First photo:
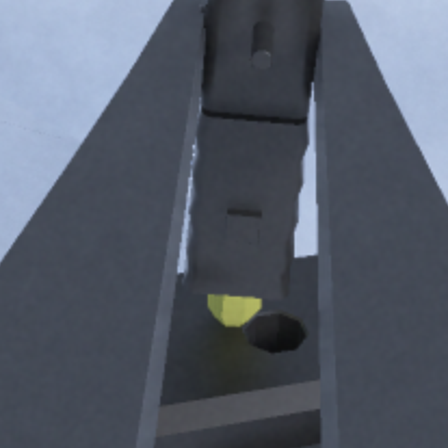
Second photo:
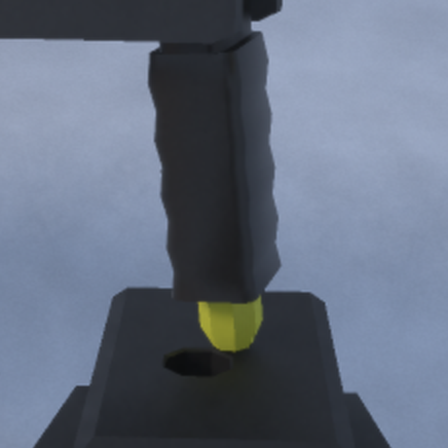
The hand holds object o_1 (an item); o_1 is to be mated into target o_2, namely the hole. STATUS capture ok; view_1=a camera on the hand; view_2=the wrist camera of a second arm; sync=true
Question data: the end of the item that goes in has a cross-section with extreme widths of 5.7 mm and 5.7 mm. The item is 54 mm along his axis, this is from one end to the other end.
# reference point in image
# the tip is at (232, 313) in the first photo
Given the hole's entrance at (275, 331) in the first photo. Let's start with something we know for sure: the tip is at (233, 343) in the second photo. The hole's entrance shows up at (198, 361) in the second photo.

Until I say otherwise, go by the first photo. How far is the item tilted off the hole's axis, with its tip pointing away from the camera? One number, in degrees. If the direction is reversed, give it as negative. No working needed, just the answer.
+5.7
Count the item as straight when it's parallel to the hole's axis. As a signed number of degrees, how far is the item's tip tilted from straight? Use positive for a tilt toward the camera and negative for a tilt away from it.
-5.7°
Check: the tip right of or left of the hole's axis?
left
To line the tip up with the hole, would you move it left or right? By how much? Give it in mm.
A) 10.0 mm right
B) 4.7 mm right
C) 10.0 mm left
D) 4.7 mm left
B
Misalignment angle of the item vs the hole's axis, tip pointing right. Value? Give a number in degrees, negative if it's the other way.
-2.6
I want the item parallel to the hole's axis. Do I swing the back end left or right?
left
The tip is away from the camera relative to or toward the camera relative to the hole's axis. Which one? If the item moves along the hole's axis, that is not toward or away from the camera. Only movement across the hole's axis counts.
away
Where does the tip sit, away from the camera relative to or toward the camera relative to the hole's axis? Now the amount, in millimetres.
away, 2.1 mm
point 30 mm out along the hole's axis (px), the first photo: (291, 86)
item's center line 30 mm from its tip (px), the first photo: (256, 87)
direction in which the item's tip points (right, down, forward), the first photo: [-0.10, 0.84, 0.52]
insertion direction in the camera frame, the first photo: [-0.06, 0.90, 0.44]
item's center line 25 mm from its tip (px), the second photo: (211, 86)
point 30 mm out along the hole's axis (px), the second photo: (203, 36)
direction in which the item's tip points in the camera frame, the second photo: [0.07, 0.88, 0.47]
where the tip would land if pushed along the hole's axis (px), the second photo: (233, 346)
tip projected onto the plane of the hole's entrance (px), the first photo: (232, 316)
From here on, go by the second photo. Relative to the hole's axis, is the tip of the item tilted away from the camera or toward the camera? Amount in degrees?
away, 0.8°
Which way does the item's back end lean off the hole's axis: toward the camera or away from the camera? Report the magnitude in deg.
toward, 0.8°
